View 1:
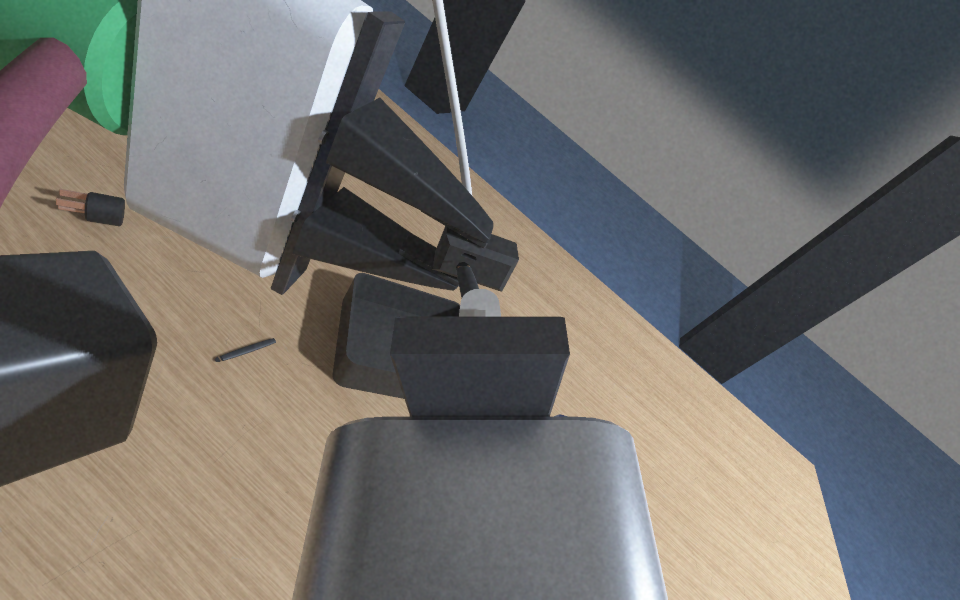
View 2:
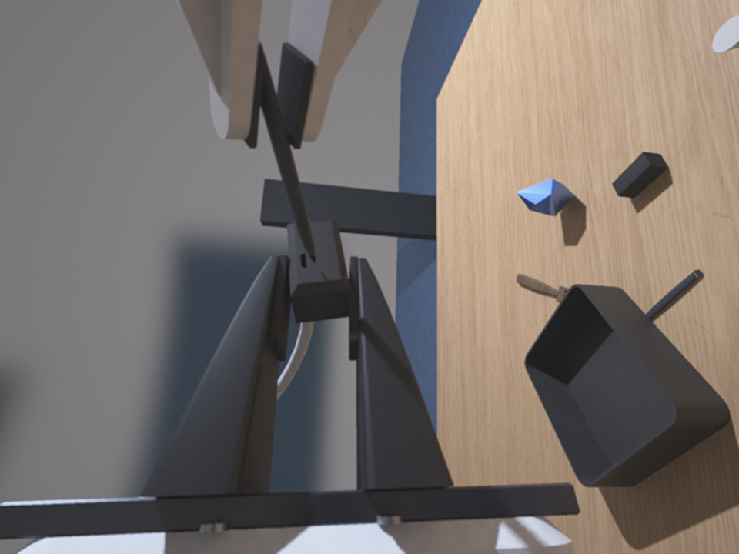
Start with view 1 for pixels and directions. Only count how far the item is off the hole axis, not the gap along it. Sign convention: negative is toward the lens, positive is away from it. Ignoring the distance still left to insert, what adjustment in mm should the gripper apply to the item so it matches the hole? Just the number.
-1.8
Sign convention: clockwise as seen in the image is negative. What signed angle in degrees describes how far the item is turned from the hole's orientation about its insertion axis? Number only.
21
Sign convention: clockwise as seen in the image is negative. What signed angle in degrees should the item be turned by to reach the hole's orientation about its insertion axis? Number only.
-21
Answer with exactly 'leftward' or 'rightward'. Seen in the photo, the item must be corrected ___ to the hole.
rightward
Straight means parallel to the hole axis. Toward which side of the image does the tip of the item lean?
Left
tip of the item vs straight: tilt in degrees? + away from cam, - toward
+5°
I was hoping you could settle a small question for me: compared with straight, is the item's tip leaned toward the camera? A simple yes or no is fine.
No
